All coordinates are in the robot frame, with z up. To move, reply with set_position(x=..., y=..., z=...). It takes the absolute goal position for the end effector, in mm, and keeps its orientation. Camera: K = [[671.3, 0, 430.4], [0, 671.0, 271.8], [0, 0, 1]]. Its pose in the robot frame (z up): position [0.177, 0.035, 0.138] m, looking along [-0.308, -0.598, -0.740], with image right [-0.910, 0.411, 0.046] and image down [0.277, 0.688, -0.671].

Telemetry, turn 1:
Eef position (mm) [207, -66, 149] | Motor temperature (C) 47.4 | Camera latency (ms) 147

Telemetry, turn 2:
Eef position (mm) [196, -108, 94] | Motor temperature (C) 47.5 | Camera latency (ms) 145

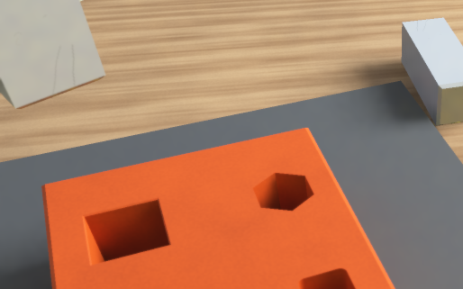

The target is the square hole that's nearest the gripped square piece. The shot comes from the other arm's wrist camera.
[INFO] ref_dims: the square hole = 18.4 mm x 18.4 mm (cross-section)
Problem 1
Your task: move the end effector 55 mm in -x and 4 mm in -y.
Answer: set_position(x=141, y=-112, z=94)

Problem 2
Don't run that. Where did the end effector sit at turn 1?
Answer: [207, -66, 149]

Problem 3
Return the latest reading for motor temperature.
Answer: 47.5 C

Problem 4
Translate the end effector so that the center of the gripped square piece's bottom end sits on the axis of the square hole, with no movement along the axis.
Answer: set_position(x=192, y=-108, z=94)
